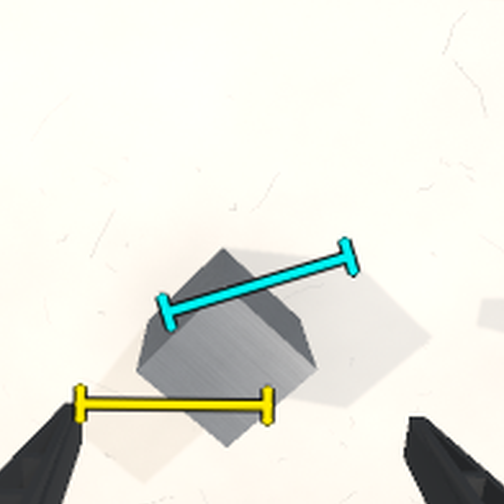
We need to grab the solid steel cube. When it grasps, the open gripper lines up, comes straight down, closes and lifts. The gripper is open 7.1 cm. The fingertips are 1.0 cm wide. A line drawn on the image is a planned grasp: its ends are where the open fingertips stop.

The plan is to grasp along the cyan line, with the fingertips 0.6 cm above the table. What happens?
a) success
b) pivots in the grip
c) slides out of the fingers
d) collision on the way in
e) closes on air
d
